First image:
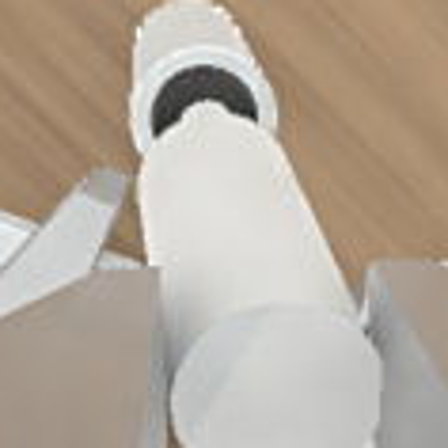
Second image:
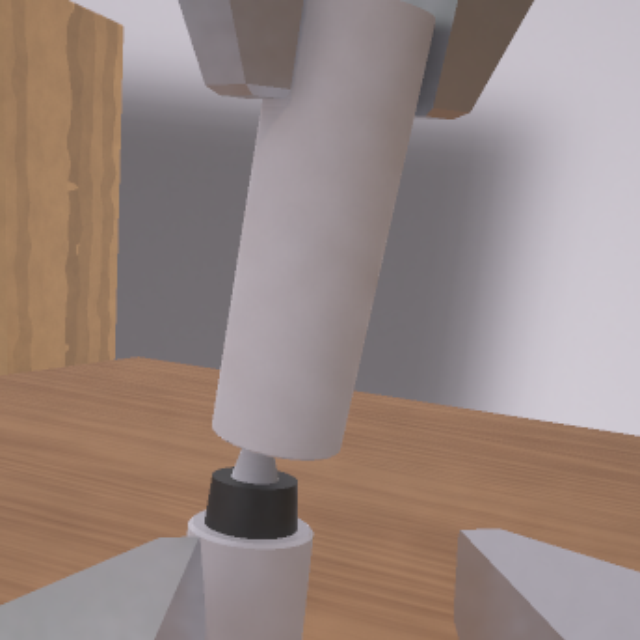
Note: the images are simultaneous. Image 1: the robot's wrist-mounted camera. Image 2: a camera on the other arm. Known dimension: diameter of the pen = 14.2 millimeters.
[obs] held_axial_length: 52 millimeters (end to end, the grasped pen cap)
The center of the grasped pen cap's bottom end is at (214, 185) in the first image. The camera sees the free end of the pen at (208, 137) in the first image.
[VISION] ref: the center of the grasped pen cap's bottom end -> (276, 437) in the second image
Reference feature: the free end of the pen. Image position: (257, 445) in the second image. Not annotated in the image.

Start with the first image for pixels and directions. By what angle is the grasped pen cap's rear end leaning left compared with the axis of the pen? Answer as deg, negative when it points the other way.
-3.0

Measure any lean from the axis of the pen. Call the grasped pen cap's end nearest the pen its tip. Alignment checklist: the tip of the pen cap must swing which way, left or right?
right

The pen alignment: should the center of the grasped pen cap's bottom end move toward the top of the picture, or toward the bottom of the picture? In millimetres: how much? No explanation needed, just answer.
up, 5.4 mm

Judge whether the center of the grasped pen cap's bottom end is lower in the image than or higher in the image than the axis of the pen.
lower

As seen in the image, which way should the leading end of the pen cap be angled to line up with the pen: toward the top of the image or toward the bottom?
bottom

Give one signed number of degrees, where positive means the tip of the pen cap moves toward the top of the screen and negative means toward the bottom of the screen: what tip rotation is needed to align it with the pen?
-6.6
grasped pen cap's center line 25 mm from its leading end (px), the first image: (239, 269)
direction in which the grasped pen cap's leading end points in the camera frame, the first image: [-0.09, -0.43, 0.90]
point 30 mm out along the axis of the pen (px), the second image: (276, 226)
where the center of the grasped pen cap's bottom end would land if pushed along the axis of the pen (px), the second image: (274, 454)
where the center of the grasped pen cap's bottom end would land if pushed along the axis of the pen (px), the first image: (213, 180)

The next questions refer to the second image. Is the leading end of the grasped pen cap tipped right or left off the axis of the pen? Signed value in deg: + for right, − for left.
-5.3

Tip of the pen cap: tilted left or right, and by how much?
Left by 5.3°
